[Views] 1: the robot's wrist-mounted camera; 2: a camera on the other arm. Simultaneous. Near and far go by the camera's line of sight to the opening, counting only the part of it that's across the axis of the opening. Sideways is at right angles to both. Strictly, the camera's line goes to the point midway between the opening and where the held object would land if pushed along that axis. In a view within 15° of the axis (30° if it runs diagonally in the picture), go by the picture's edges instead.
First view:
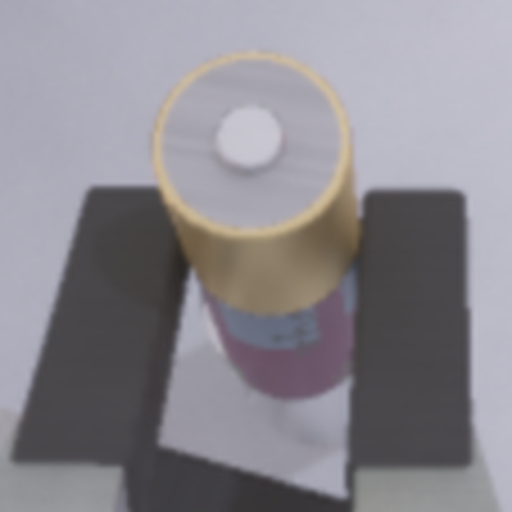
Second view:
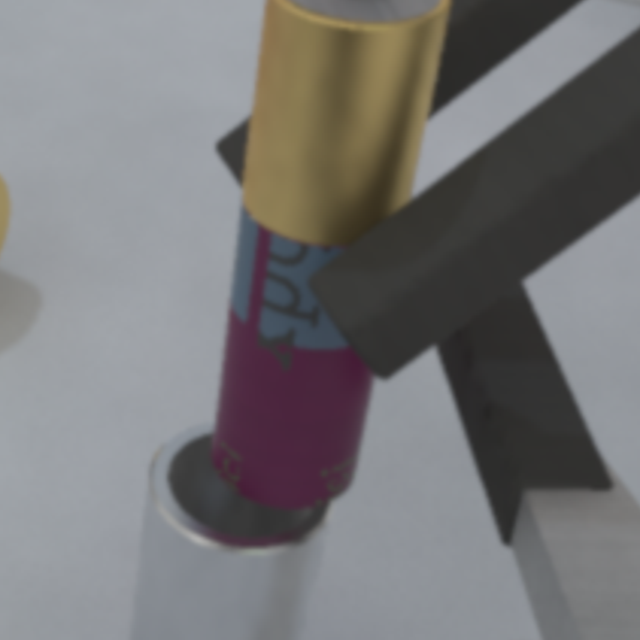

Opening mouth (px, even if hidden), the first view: [292, 290]
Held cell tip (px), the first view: [295, 329]
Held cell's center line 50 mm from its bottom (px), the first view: [251, 142]
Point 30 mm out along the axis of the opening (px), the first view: [248, 187]
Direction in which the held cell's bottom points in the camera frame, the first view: [0.00, 0.27, 0.96]
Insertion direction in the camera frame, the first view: [0.06, 0.27, 0.96]
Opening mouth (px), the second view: [242, 481]
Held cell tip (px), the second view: [283, 462]
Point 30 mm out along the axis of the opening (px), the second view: [285, 235]
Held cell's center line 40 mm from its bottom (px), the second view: [340, 99]
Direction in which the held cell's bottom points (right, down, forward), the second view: [-0.03, 0.79, 0.62]
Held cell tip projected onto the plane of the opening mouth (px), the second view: [281, 472]
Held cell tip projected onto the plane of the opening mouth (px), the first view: [296, 333]
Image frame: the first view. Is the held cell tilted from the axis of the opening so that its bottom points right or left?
Left
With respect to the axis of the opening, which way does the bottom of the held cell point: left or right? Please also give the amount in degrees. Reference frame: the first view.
Left, 3°
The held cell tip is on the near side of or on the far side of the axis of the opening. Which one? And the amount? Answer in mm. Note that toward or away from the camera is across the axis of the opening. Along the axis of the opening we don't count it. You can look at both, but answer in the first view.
Near side, 4.1 mm
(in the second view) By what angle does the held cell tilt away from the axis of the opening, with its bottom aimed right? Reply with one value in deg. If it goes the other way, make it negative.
2
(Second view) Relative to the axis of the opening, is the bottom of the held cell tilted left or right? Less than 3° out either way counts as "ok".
ok
